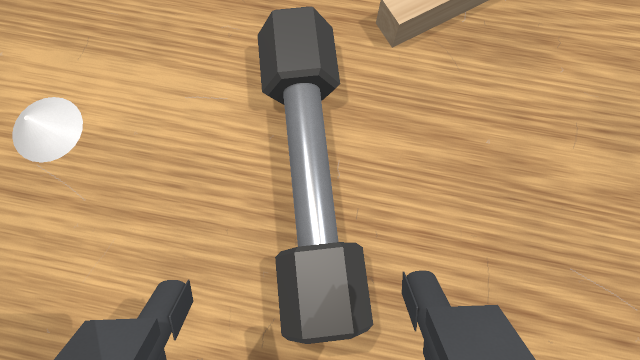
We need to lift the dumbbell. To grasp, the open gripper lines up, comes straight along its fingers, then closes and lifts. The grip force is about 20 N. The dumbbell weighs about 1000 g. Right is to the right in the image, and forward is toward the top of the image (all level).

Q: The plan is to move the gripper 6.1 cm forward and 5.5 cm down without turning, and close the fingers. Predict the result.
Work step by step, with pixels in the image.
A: Open fingertips: (233, 177) and (377, 171)
Their height above the table: 3.4 cm
Way in: clear.
The fingers overlap it by 0.3 cm from their tips.
They meet a corner or a slope.
That's too steep for friction to hold.
Answer: It slips out of the fingers as they lift.
